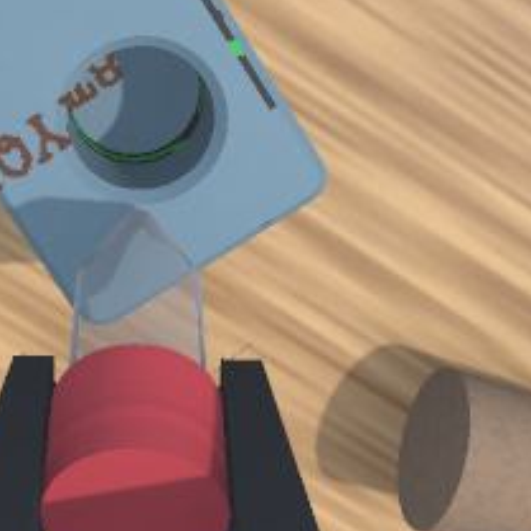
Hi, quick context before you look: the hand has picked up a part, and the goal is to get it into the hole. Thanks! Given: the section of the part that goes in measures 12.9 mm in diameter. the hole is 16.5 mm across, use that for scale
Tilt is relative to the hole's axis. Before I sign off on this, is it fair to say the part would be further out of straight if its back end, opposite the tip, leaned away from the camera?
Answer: Yes

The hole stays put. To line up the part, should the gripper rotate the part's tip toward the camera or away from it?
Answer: Rotate the tip 18° away from the camera.

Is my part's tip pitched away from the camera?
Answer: No.

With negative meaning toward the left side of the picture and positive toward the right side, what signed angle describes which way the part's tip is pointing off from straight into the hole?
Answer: +7°

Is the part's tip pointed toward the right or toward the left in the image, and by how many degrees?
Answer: Toward the right, 7°

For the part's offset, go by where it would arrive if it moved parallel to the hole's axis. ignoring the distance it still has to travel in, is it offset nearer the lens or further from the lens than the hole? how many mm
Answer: further from the lens, 10.4 mm

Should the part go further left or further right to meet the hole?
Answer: right
